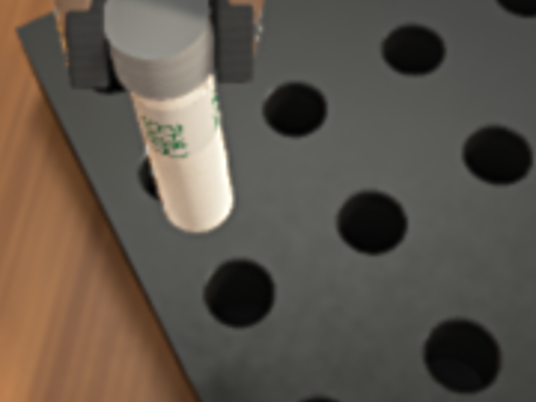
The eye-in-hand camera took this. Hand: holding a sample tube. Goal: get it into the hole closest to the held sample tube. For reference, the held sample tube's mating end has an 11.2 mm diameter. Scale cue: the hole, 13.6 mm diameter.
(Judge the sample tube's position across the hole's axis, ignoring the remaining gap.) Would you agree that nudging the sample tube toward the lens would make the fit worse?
Yes
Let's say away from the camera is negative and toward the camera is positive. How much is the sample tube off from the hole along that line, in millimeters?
+1.2 mm
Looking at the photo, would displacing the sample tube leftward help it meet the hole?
No
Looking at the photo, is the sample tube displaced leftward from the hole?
Yes
